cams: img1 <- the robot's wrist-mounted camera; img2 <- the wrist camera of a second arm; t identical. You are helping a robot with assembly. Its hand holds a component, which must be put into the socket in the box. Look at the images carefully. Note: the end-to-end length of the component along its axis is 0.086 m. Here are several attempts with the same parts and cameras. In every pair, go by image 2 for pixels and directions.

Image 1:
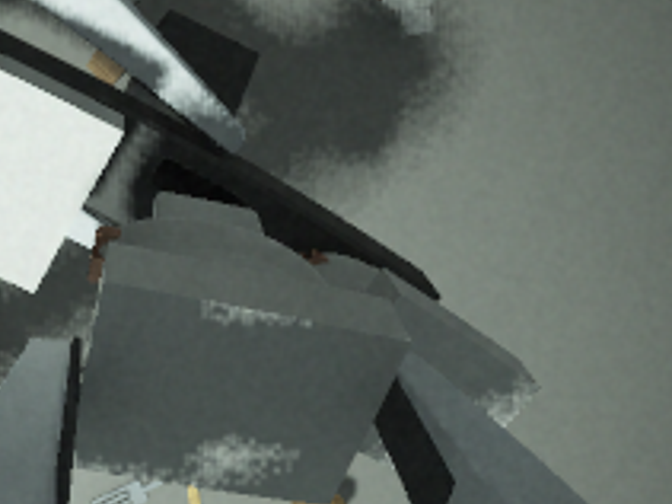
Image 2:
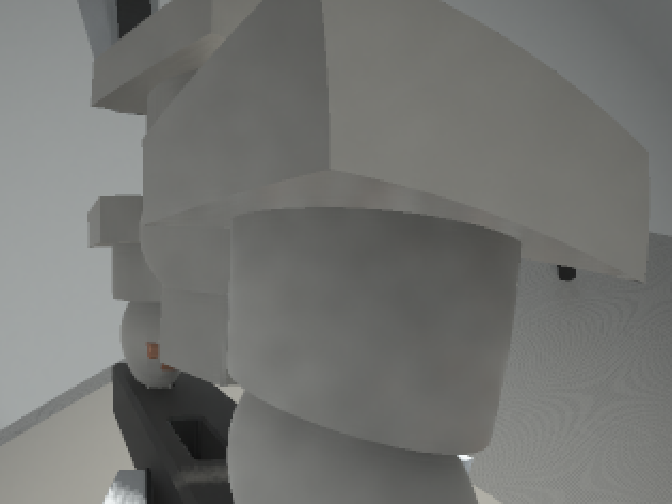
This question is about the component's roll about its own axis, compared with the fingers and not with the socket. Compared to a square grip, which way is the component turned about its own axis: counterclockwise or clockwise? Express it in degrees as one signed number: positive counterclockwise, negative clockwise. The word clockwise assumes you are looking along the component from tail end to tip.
-8
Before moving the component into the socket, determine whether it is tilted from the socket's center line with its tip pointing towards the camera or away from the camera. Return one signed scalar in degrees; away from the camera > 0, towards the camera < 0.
-1
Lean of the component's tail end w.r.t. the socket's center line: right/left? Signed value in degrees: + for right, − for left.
3
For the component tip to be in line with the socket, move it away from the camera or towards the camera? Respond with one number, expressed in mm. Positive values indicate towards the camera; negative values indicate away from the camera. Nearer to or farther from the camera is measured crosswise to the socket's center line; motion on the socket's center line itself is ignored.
0.0
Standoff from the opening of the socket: 17.0 mm

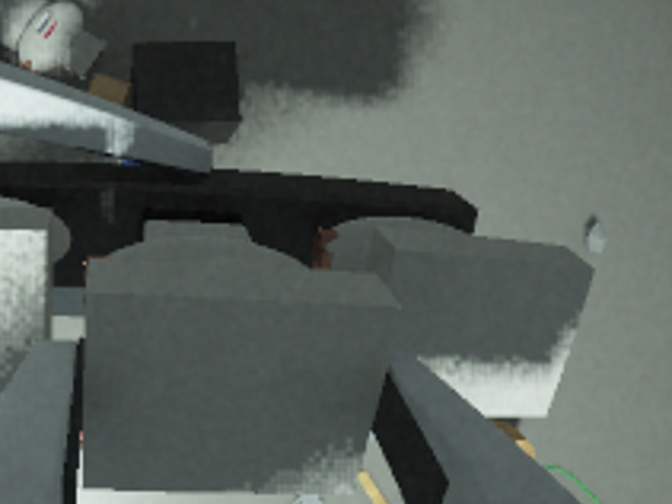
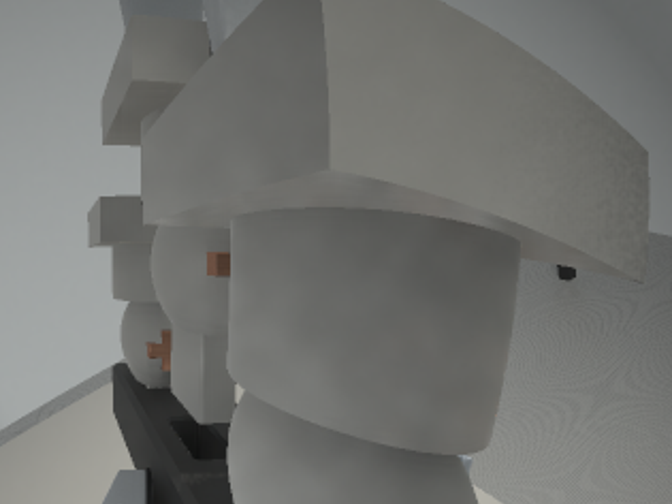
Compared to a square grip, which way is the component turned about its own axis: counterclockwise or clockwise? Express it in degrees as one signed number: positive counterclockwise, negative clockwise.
0
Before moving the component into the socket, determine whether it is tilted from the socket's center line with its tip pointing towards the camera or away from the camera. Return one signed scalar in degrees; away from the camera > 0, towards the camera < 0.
0
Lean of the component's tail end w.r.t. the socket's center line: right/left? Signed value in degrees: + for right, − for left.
0
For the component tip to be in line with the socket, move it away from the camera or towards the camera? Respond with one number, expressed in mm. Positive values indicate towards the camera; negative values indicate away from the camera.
0.0
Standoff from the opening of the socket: 8.2 mm

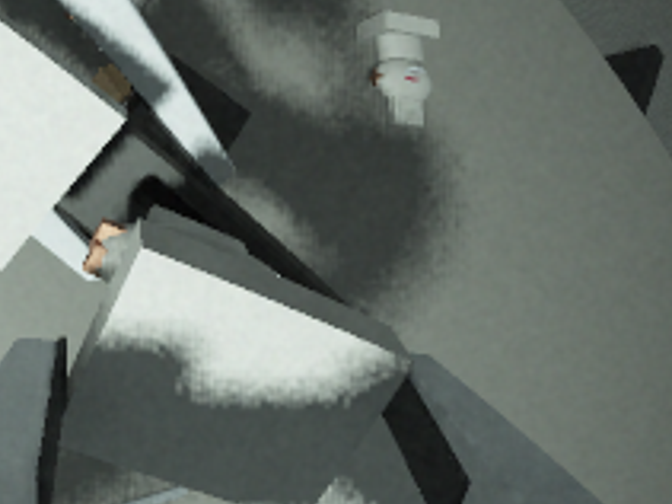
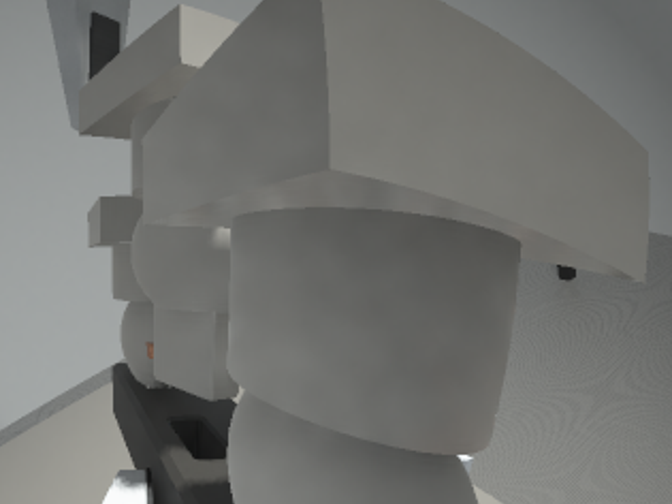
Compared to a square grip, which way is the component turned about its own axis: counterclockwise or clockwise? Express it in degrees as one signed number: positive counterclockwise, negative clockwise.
-21
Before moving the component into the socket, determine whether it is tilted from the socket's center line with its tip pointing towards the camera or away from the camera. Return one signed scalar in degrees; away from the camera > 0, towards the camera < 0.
-3
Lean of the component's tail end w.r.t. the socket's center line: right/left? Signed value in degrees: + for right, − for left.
0
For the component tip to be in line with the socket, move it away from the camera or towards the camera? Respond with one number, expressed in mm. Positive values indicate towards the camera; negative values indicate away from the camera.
3.6
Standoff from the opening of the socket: 12.0 mm

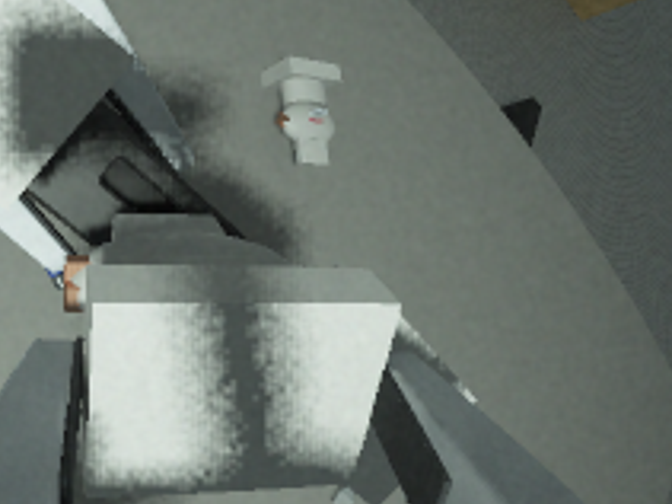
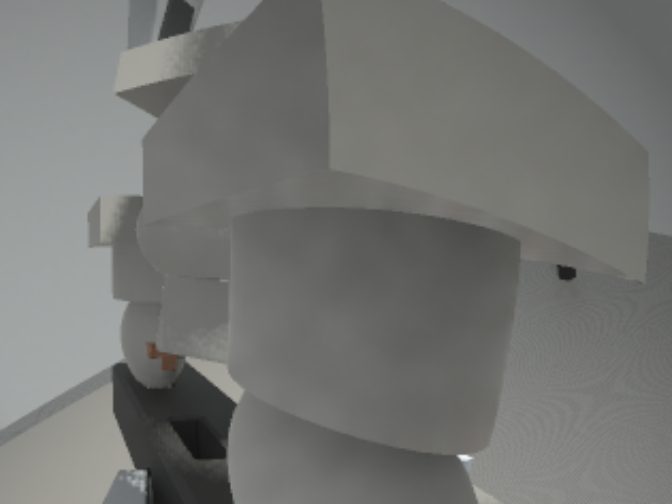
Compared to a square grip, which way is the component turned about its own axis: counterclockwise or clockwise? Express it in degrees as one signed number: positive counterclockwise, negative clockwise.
-1
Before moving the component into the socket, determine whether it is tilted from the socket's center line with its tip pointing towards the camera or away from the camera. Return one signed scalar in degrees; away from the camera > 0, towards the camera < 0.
-9
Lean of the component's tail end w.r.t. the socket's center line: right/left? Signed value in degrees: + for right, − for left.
7
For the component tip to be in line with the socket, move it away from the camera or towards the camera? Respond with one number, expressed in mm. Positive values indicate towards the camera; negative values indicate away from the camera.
5.3
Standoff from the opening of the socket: 19.2 mm

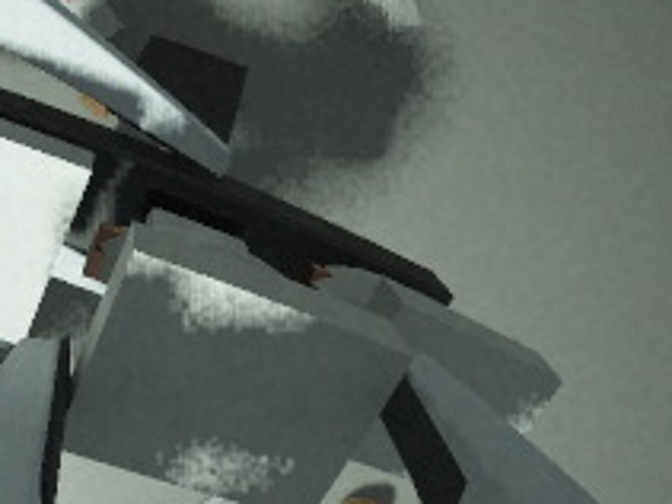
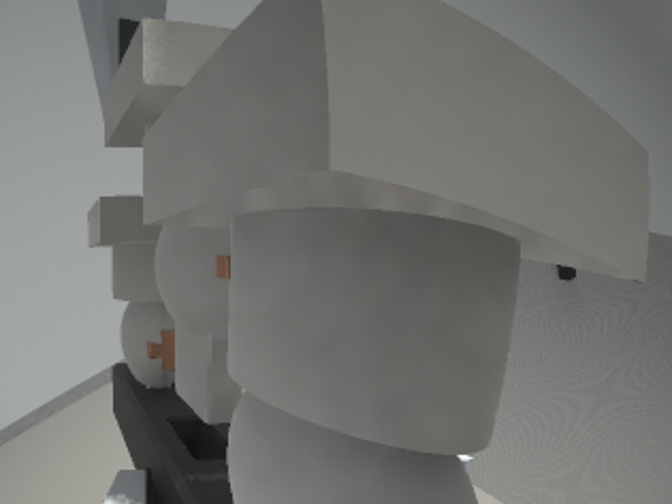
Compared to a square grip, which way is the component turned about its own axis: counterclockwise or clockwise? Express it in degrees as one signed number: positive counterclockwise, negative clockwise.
-19
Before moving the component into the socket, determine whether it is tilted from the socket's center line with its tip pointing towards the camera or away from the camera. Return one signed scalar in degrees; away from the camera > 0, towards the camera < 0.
0
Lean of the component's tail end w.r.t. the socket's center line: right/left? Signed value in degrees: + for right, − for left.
0
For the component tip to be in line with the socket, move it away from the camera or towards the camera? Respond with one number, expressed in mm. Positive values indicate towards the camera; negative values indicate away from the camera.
1.4
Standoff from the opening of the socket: 7.8 mm

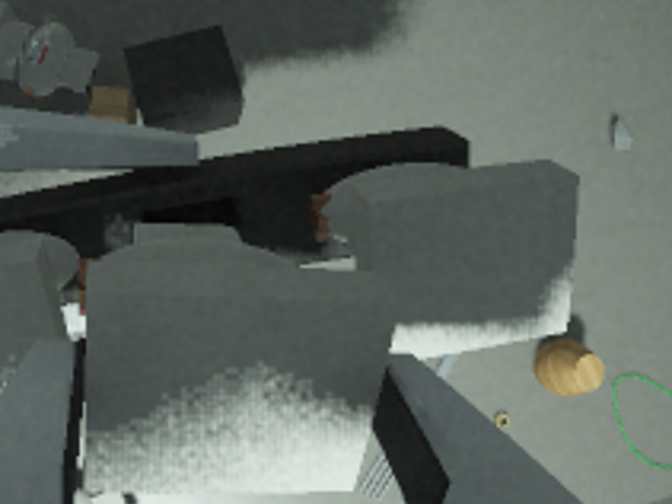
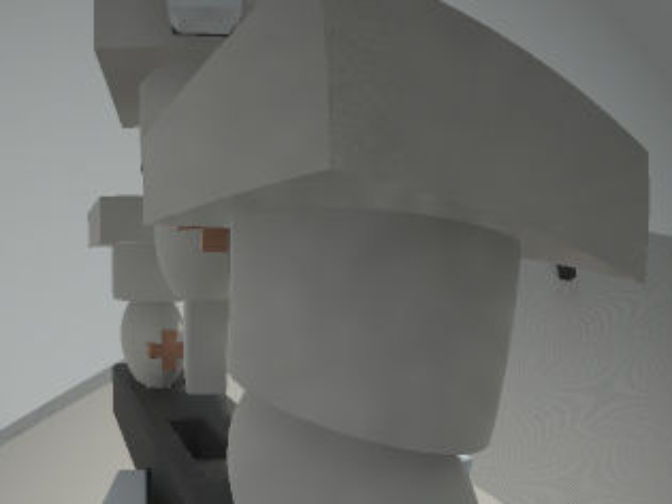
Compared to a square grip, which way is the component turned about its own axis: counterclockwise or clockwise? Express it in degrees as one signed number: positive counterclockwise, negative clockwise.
0
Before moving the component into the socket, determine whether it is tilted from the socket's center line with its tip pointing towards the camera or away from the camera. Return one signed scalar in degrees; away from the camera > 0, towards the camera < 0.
-2
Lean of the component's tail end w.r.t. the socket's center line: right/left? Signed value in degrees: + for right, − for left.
-1
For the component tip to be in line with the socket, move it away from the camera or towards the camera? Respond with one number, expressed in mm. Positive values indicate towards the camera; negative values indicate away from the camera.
-3.8
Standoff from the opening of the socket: 15.8 mm
